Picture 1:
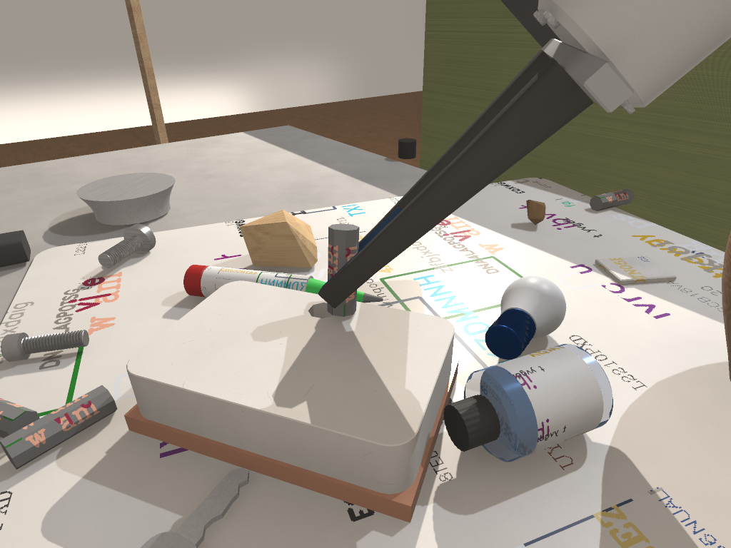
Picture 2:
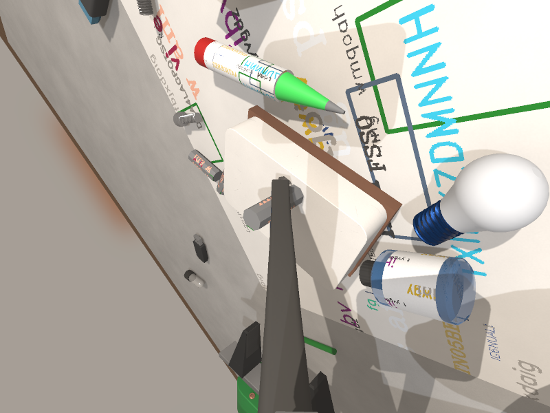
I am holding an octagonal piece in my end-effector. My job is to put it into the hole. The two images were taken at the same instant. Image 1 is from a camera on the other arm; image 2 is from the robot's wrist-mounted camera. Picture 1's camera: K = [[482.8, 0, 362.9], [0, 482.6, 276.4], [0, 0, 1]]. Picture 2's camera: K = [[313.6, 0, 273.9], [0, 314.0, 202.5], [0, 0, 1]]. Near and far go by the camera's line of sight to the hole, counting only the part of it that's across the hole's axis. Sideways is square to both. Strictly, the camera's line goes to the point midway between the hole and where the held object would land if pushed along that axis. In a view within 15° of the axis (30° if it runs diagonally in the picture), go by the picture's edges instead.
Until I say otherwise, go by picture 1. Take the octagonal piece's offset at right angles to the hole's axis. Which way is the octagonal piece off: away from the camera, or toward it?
toward
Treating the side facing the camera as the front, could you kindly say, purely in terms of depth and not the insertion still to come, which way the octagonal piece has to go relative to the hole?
Toward the back
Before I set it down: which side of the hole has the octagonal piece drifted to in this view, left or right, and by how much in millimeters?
Right, 7.7 millimeters
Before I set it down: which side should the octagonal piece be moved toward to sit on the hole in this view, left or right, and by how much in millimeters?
Left, 7.7 millimeters
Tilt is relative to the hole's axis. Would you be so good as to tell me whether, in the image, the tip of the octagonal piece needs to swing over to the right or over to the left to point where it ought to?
It needs to swing 4° over to the right.
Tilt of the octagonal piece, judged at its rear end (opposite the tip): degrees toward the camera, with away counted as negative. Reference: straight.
-9°
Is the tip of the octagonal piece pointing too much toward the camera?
Yes
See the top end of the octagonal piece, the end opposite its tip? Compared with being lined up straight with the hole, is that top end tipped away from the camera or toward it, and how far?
Away from the camera, 9 degrees.
